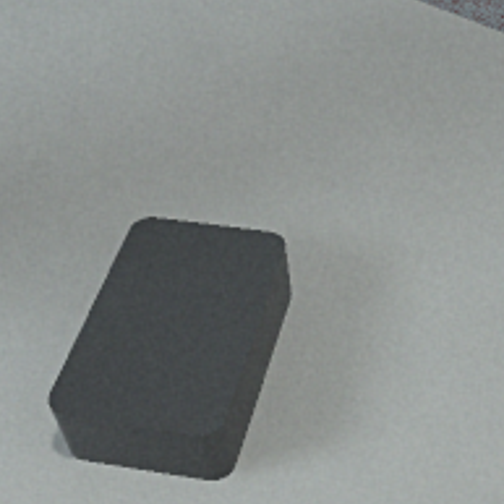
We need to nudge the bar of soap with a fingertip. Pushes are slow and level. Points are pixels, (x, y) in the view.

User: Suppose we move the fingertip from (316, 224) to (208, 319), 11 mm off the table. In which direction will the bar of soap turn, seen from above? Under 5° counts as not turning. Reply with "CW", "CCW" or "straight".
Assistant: straight
